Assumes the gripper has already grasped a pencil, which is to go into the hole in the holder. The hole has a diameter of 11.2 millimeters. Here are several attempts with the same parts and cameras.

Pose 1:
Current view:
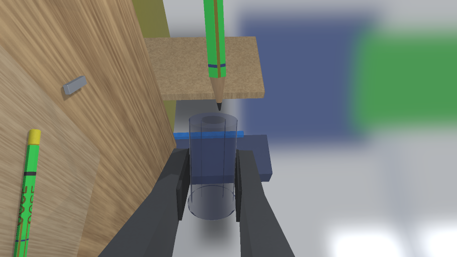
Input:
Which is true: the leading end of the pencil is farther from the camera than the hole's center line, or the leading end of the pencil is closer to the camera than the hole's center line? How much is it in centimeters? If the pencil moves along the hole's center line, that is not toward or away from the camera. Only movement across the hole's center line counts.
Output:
0.01 cm closer

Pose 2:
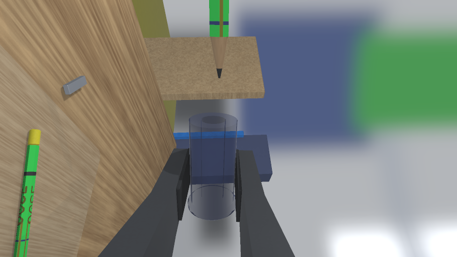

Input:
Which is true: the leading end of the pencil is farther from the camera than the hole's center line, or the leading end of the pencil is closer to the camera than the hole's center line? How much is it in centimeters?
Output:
0.54 cm closer

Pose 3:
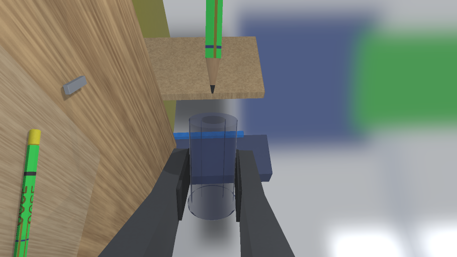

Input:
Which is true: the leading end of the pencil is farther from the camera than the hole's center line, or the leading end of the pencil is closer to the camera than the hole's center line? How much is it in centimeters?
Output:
0.76 cm farther

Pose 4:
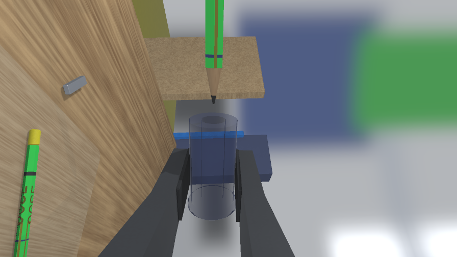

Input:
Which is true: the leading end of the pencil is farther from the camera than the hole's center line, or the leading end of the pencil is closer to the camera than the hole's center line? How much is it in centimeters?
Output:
0.00 cm

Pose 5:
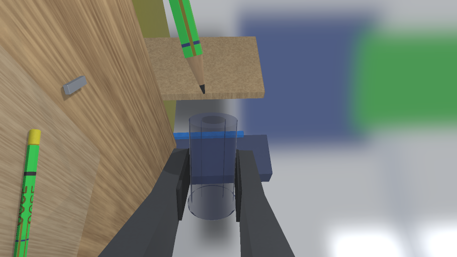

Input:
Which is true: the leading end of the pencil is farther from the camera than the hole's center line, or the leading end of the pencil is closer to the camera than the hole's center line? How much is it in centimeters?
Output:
0.23 cm closer

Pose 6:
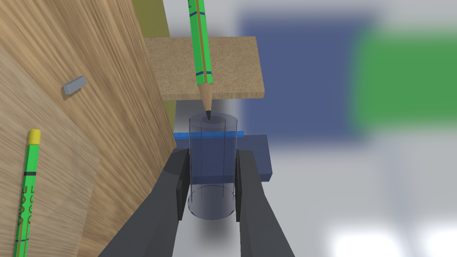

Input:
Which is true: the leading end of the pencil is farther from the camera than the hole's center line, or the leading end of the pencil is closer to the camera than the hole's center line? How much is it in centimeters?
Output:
0.11 cm closer

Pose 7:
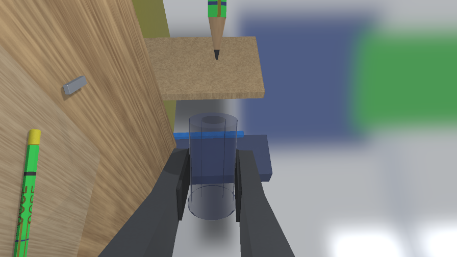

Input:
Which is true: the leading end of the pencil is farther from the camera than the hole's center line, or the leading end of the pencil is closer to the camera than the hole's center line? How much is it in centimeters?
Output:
0.10 cm closer

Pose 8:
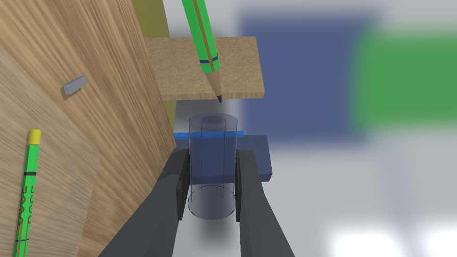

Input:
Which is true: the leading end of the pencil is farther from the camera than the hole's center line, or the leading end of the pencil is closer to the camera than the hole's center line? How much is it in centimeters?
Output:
0.14 cm closer
